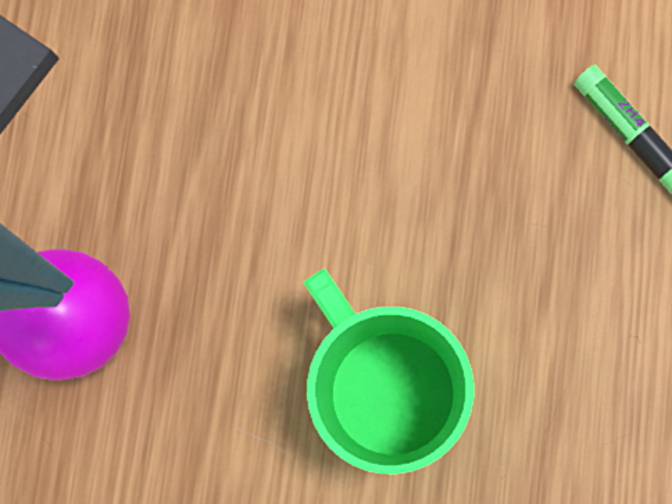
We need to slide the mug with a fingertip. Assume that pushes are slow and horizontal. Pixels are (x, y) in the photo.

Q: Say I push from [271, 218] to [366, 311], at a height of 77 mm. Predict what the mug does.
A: It slides, and turns clockwise by about 10° (seen from above).
